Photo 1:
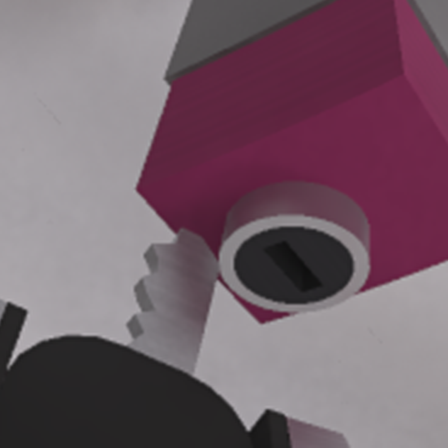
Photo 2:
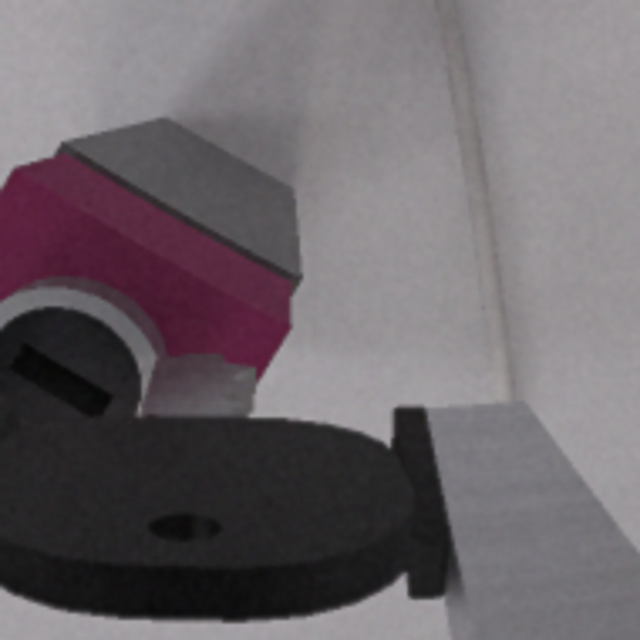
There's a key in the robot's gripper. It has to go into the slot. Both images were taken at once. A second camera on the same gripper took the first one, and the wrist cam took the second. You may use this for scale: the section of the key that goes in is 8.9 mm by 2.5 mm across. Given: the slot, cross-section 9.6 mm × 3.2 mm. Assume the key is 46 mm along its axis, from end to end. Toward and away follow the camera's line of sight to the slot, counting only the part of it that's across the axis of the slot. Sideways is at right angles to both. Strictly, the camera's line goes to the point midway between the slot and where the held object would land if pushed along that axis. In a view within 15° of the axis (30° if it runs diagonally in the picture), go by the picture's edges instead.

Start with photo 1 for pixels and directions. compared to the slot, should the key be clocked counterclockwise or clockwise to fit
clockwise

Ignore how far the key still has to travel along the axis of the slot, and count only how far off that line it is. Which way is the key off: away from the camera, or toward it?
toward

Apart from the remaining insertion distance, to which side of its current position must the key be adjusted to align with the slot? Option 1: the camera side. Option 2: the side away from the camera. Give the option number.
2

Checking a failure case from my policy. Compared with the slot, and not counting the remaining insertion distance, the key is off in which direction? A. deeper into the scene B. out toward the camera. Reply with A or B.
B

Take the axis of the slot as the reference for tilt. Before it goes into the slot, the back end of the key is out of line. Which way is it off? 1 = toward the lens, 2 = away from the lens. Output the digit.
1

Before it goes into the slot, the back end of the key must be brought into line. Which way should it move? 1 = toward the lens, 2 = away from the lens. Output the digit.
2

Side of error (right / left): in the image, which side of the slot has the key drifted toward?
Left

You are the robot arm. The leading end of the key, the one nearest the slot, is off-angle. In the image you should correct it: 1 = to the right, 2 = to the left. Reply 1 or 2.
2
